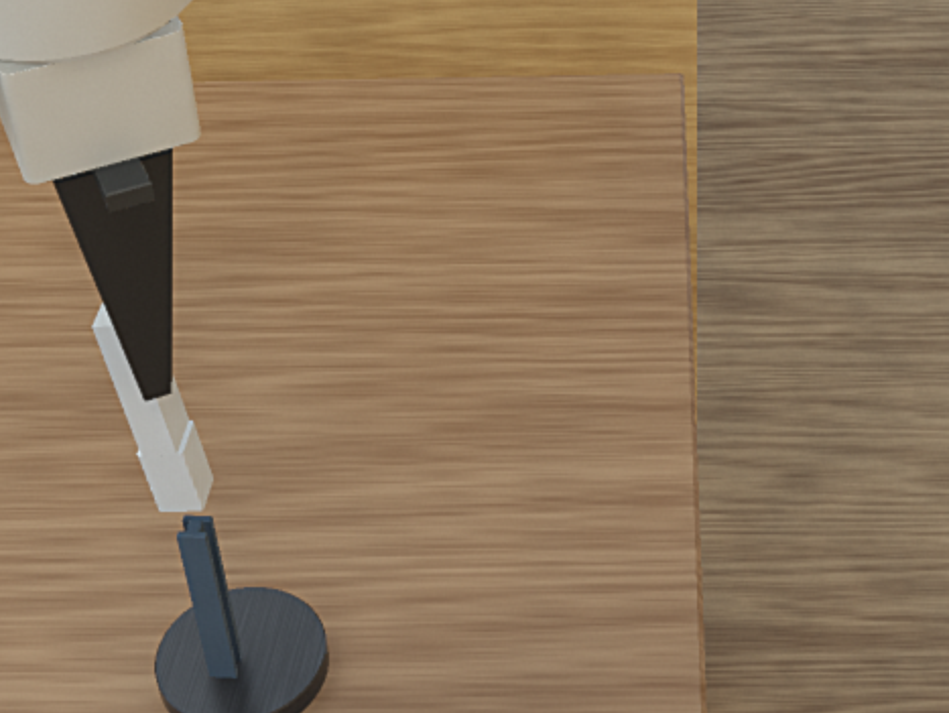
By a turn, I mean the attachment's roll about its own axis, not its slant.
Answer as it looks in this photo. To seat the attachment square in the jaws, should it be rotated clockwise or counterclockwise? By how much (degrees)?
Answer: counterclockwise, 29°
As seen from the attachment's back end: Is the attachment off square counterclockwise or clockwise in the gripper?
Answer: clockwise
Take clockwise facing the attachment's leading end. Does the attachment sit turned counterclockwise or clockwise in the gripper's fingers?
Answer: counterclockwise
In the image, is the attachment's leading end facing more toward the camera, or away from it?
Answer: away
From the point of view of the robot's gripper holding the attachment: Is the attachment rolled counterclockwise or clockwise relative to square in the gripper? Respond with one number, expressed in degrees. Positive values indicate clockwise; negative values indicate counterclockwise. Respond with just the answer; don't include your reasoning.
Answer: 29
